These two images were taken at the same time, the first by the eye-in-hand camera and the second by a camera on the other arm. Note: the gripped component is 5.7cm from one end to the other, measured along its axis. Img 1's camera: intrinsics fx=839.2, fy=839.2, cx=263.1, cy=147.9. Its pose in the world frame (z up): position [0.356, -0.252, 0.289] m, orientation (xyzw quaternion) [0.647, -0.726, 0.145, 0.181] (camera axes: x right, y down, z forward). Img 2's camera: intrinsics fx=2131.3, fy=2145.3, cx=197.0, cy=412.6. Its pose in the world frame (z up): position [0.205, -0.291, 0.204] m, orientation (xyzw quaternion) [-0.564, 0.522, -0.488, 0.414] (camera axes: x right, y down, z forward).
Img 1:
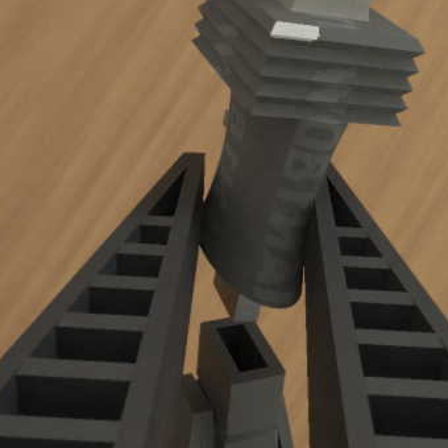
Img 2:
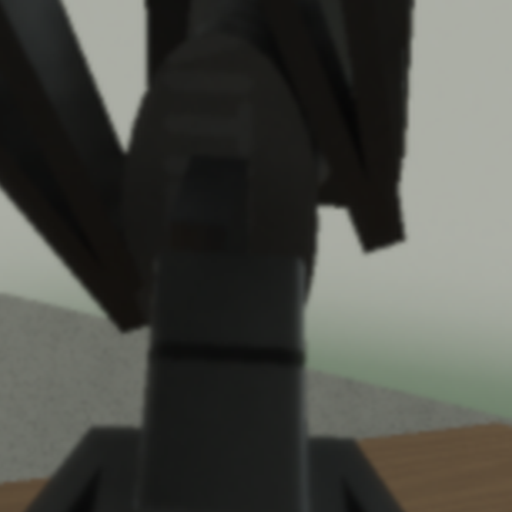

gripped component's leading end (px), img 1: (234, 302)
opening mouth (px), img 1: (241, 347)
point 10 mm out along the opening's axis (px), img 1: (248, 287)
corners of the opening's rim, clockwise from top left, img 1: (216, 328), (243, 323), (268, 366), (240, 372)
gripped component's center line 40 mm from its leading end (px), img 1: (307, 13)
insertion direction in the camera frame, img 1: [-0.10, 0.90, 0.43]
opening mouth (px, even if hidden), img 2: (224, 358)
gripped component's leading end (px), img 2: (198, 287)
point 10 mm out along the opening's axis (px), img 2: (228, 264)
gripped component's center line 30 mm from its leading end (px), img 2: (269, 65)
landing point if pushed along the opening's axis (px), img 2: (194, 360)
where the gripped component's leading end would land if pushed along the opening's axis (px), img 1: (229, 348)
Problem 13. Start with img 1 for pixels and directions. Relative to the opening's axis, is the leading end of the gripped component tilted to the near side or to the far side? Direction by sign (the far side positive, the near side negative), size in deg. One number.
-3
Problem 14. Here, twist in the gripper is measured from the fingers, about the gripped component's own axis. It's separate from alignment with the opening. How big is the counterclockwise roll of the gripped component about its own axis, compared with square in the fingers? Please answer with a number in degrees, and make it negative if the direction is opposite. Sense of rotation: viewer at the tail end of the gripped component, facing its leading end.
+21
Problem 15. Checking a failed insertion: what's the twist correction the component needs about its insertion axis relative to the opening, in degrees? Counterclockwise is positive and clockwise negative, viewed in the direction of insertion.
3°
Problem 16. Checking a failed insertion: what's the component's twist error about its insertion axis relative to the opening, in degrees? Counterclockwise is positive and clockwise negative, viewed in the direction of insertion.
-3°
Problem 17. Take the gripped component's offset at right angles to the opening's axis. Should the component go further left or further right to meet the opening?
right
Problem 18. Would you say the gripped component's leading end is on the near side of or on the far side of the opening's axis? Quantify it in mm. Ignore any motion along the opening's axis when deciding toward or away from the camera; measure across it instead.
near side, 0.5 mm
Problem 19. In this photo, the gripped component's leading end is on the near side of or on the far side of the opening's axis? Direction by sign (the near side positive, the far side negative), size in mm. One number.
+0.5
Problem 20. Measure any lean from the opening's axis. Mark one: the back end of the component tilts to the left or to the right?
right
